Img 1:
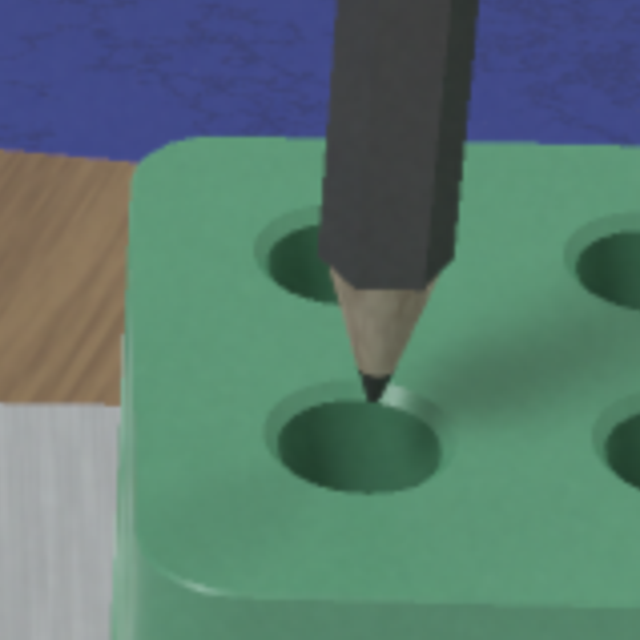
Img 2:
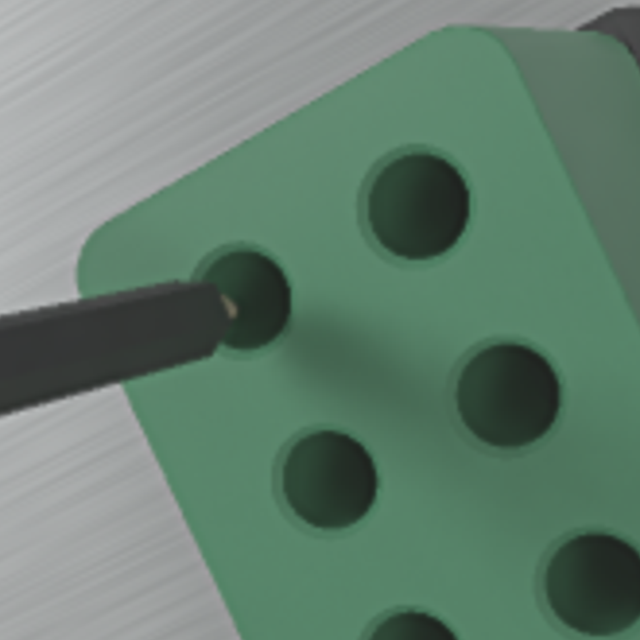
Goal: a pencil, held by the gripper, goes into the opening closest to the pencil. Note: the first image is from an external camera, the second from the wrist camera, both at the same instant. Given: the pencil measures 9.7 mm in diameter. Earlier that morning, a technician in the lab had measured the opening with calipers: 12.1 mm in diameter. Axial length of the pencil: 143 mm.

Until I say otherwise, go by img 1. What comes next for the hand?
It's lined up and straight, so guide it straight in.

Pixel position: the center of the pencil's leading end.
(373, 399)

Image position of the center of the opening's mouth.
(360, 435)

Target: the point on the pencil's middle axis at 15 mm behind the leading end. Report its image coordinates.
(388, 225)

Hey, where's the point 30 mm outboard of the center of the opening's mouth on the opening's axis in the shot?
(391, 82)

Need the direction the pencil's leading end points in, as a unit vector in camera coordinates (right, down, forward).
[-0.01, 0.78, 0.62]

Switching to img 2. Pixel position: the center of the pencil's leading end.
(234, 308)

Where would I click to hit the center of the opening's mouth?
(240, 301)

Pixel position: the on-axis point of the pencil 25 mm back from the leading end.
(148, 329)

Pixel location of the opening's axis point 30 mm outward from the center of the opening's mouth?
(137, 326)

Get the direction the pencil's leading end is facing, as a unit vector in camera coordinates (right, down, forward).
[0.48, -0.22, 0.85]

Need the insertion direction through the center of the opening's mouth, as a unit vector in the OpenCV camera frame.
[0.48, -0.23, 0.85]

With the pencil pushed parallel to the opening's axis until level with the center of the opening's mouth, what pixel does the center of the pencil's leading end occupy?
(244, 306)

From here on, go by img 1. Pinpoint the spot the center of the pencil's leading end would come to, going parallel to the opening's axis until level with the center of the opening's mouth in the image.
(370, 435)
